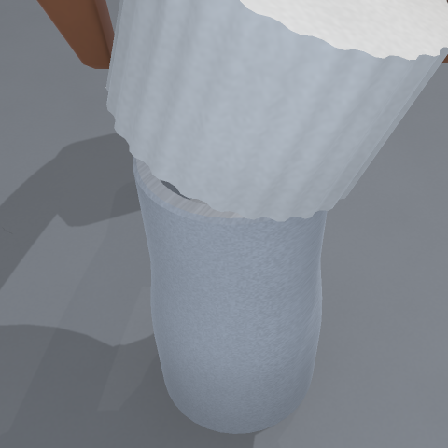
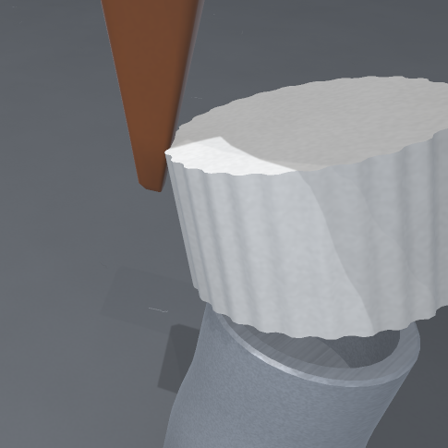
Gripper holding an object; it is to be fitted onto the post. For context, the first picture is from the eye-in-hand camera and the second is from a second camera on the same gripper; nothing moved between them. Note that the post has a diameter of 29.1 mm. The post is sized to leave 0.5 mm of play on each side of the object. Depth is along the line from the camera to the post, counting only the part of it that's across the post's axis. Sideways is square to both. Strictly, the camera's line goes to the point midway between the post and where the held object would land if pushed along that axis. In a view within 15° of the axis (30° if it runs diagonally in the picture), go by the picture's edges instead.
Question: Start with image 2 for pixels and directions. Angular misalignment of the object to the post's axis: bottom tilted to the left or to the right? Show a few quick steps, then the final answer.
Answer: Bottom at [313, 263]
20 mm back along its center line: [299, 141]
If it were straight, that would be at [357, 147]
The difference has a component of 57.3 px to the left
At about 8.55 px/mm, that's 57.3 / 8.55 = 6.7 mm
Its upper end leans asin(6.7 / 20) = 20° that way, so its bottom points to the right
=> right
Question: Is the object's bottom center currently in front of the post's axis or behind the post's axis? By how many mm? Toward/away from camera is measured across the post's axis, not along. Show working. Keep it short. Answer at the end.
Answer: Image 2: bottom at [313, 263], post at [309, 305]
Image 1: bottom at [241, 117], post at [234, 152]
Let g be the gap along the axis, d the offset away from image 2's camera, and s the offset to the right in image 2
s ≈ -1.5 mm
In image 2 it looks 6.1 mm out along the axis: 0.76 g + 0.65 d + 0.01 s = 6.1
In image 1 it looks 4.6 mm out along the axis: 0.8 g - 0.58 d + 0.15 s = 4.6
Solving: g = 7.0 mm, d = 1.3 mm
=> behind, 1.3 mm
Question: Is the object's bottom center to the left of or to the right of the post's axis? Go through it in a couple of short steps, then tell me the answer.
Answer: Bottom at [313, 263], post at [309, 305]
Gap along the axis ≈ 6.9 mm
Pushed straight on, it lands at [300, 296]
Its miss has a component of 11.2 px to the left
Scale that way ≈ 7.38 px/mm
Offset = 11.2 / 7.38 = 1.5 mm
=> left
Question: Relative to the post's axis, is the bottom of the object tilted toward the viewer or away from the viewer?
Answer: toward
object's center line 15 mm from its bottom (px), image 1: [283, 17]
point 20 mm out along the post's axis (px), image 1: [230, 14]
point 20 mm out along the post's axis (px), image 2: [351, 199]
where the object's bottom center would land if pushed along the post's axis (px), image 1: [242, 159]
